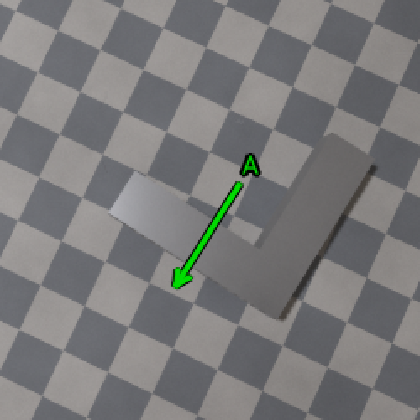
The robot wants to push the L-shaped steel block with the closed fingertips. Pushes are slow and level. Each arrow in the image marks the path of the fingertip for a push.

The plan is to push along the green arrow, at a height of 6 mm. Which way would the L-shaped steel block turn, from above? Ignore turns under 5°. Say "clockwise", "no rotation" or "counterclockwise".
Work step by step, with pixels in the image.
The push goes from (239, 184) to (176, 285).
In the image, it goes mostly down.
The center of mass is at (247, 228).
The push's line passes left of the center of mass.
Pushing down, left of the center of mass, turns it counterclockwise.
Answer: counterclockwise
